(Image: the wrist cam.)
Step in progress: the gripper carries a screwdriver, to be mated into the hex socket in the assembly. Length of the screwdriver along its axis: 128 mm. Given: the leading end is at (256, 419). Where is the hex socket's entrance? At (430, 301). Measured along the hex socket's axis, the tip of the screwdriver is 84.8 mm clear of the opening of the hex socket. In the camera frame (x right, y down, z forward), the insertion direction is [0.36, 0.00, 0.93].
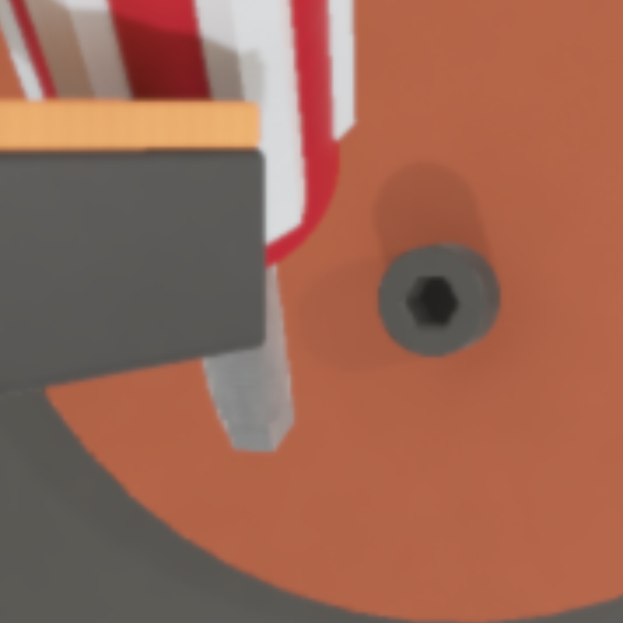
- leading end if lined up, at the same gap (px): (208, 369)
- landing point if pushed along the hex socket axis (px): (465, 336)
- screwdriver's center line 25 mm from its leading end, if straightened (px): (157, 459)

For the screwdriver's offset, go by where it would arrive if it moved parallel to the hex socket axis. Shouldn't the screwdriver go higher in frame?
Yes

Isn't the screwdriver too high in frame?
No

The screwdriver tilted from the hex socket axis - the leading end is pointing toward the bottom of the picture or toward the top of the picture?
down

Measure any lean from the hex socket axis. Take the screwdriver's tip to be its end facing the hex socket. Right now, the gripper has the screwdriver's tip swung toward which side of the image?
Left

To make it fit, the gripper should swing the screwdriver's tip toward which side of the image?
Right
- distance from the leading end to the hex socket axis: 0.0067 m
